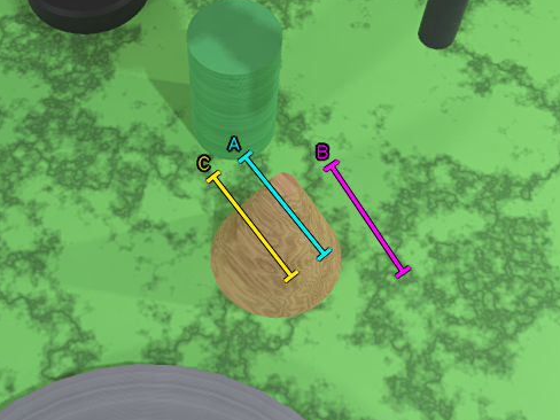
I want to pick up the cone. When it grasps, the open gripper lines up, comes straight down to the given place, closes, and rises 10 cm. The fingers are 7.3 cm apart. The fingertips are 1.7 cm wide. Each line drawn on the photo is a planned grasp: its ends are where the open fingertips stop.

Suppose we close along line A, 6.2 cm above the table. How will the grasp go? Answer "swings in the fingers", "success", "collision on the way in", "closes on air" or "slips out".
success
